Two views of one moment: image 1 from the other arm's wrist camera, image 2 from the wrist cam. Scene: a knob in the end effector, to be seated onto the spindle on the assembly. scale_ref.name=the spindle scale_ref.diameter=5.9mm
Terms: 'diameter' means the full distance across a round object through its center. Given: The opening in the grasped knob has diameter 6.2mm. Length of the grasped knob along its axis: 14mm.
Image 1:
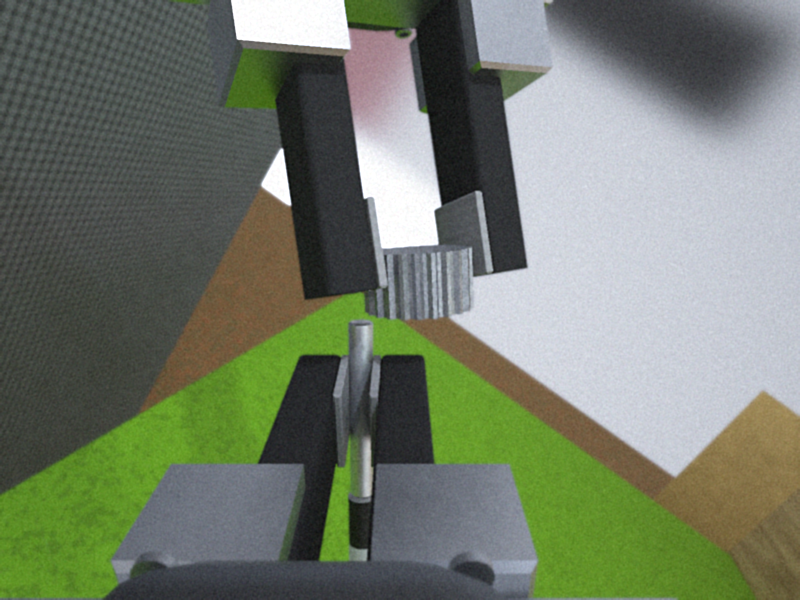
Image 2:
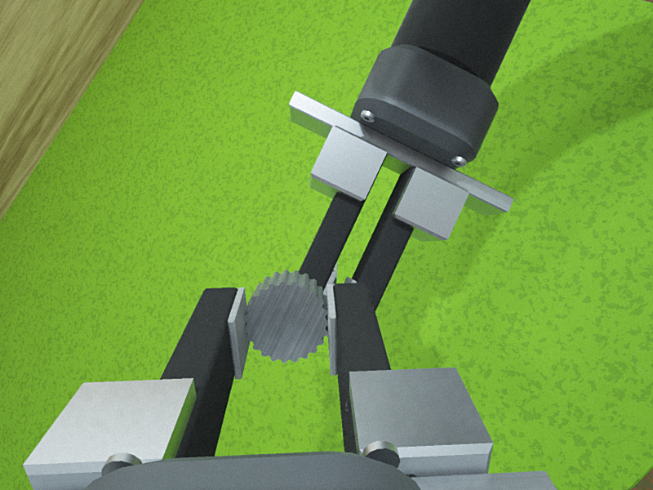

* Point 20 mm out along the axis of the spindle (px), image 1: (359, 236)
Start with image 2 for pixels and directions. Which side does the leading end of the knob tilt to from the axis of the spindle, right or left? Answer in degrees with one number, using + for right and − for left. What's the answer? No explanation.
-3
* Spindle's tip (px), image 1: (360, 321)
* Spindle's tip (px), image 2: (324, 329)
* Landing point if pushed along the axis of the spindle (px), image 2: (290, 303)
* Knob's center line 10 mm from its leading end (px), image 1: (417, 264)
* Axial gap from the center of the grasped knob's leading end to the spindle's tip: 3.7 mm
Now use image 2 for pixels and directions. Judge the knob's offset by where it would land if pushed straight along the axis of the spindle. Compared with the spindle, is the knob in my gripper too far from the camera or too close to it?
It's too close to the camera.
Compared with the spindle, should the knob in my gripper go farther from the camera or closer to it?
It should go farther from the camera.
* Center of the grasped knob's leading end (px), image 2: (289, 307)
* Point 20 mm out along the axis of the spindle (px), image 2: (321, 357)
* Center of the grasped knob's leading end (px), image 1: (419, 308)
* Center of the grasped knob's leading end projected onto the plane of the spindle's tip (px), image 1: (419, 324)
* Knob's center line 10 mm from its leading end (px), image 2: (287, 318)
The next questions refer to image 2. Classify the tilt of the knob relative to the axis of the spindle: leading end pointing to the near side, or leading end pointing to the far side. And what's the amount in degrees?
1° to the far side
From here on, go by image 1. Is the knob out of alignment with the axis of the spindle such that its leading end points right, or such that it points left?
Right
